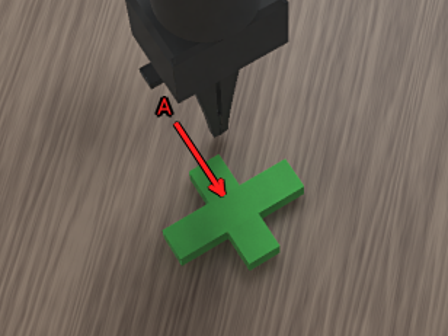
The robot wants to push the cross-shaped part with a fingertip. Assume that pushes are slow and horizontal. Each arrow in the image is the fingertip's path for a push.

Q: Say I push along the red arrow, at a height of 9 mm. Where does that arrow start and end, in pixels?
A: From [176, 124] to [222, 193]

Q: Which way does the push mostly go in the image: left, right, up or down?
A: down

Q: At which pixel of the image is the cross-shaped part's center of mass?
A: [234, 211]

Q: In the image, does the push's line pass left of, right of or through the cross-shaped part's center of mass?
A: Through it

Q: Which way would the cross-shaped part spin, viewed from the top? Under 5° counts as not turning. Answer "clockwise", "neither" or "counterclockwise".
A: neither
